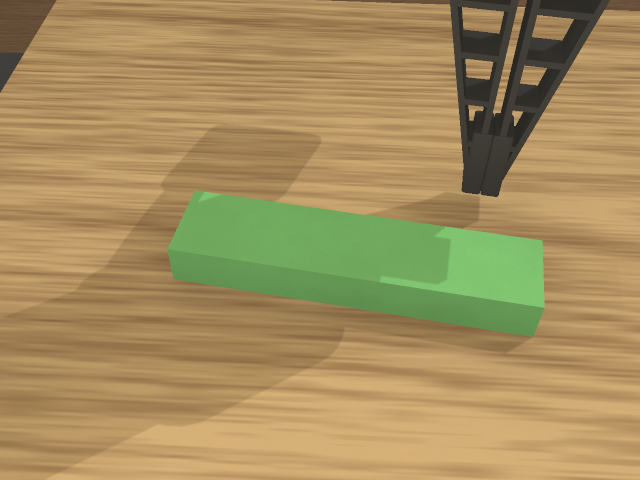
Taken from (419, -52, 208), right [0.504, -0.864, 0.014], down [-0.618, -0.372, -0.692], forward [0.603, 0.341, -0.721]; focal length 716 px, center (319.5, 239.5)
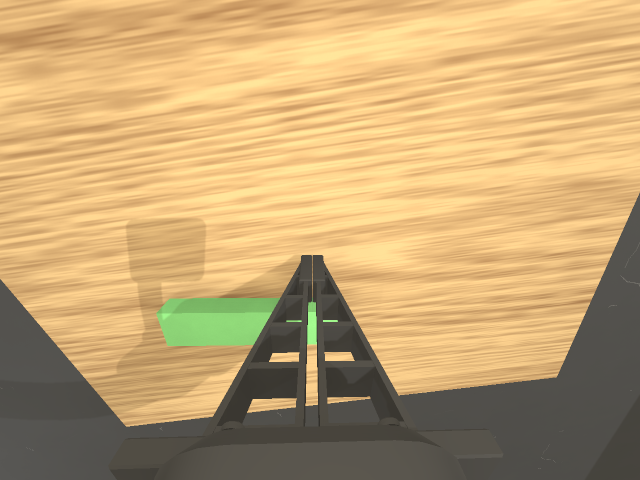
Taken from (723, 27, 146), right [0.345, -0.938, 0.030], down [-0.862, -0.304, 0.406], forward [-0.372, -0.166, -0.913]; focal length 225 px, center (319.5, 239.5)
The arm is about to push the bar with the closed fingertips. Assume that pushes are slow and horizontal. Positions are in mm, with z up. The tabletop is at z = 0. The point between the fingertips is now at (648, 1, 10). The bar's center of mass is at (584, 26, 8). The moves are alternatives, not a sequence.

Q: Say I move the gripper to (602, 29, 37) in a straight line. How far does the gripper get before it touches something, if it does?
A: All the way

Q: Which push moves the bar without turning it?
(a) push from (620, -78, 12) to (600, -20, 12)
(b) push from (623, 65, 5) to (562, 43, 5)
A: (a)

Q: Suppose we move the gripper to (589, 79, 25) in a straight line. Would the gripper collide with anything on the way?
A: No.
